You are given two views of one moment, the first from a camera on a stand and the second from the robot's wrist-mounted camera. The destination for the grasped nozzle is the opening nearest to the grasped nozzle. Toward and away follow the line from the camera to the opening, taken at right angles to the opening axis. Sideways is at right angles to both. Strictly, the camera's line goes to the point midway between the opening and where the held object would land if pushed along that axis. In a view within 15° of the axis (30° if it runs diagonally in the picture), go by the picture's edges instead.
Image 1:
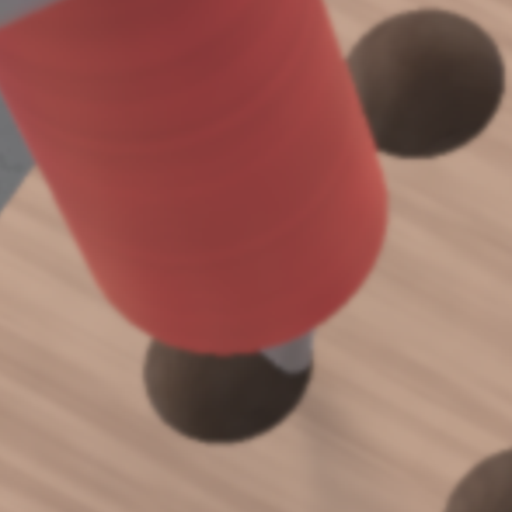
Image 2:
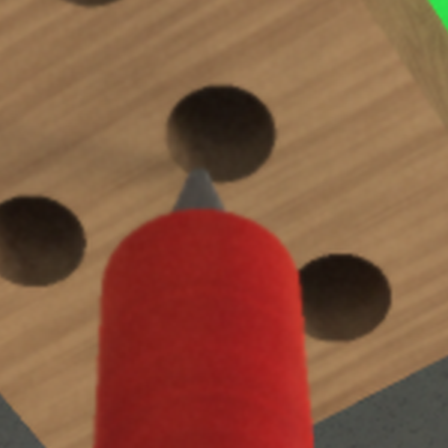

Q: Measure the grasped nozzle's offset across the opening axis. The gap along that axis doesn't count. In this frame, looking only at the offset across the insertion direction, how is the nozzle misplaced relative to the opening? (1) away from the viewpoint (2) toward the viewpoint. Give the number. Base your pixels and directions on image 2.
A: 1
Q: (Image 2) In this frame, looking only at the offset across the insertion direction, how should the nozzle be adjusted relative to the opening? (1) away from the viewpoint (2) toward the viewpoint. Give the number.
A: 2
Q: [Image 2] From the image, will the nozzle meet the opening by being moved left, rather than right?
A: No
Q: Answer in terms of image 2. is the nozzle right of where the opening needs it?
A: no
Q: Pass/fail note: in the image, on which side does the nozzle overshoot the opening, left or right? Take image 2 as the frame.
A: Left
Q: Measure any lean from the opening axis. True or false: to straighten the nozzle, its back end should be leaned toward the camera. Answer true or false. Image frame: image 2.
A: true
